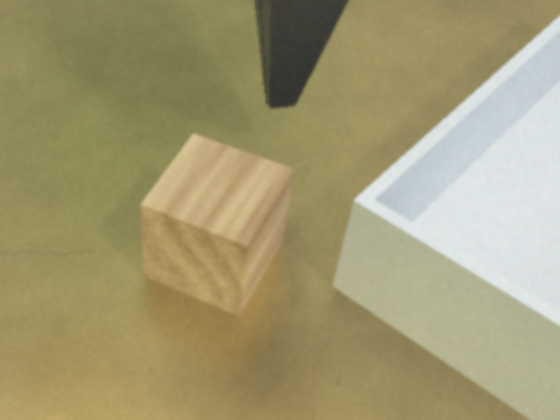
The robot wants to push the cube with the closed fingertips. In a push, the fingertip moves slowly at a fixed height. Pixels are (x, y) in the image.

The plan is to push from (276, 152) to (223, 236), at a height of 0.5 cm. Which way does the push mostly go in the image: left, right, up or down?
down

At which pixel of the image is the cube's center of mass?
(216, 224)

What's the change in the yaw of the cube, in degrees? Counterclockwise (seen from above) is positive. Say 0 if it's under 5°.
0
